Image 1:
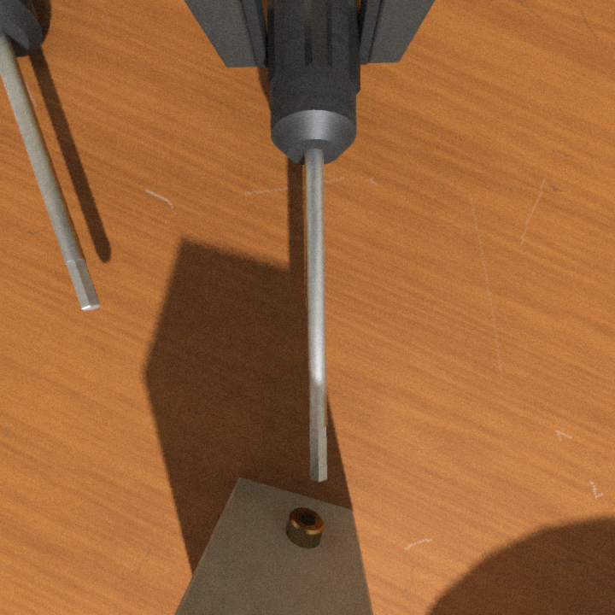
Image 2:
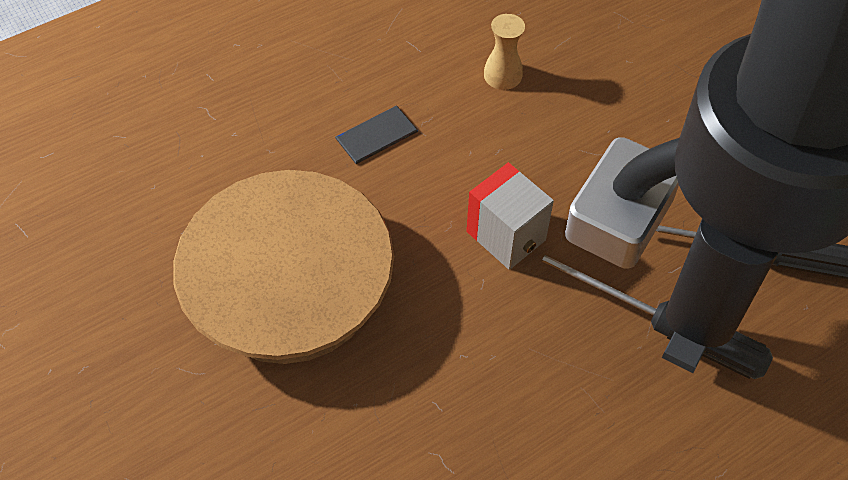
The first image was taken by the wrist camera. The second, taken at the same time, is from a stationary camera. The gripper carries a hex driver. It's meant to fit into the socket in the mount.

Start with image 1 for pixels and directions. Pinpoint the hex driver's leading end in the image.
(318, 477)
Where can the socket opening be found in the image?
(307, 518)
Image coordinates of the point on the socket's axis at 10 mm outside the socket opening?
(321, 466)
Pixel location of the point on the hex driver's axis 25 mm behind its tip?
(316, 344)
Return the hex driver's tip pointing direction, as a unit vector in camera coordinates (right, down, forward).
[0.02, 1.00, 0.00]
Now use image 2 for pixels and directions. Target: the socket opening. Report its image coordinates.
(531, 248)
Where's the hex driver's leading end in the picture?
(543, 258)
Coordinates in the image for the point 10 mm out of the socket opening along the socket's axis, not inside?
(546, 260)
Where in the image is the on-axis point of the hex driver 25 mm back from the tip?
(588, 280)
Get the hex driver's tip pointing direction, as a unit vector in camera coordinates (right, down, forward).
[-0.85, -0.42, 0.30]
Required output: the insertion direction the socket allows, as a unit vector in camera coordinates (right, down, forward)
[-0.67, -0.62, 0.40]
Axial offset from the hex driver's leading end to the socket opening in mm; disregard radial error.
7.9 mm
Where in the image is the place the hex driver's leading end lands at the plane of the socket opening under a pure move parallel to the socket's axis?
(531, 248)
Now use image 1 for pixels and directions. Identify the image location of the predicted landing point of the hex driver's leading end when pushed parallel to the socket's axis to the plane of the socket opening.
(307, 518)
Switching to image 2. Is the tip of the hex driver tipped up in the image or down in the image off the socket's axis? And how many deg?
15 degrees down
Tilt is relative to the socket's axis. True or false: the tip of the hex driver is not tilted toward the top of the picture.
True
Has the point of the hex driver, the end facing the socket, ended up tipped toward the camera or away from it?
Toward the camera
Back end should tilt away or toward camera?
toward
